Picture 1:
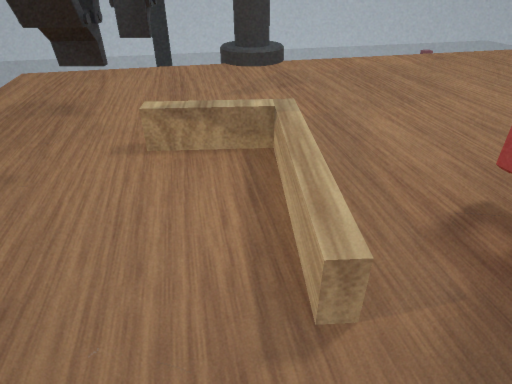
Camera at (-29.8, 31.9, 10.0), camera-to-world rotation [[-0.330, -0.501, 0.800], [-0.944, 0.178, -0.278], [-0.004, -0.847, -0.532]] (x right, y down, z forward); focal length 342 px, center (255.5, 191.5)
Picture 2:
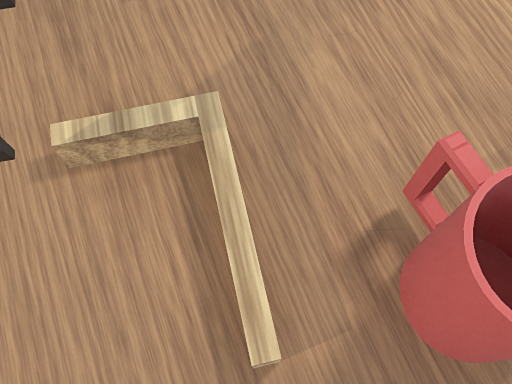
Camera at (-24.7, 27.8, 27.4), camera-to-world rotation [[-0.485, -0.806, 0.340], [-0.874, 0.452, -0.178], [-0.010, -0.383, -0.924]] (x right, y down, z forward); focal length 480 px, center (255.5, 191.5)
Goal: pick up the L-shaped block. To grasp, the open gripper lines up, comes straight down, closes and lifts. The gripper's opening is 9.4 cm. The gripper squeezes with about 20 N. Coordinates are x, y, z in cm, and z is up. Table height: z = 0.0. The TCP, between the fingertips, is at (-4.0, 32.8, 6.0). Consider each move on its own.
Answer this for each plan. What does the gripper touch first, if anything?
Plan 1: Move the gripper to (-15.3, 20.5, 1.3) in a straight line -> The L-shaped block
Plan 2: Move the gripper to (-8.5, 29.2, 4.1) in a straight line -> Nothing
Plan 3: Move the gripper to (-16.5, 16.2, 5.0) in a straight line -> The mug
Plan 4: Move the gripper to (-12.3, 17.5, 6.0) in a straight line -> Nothing
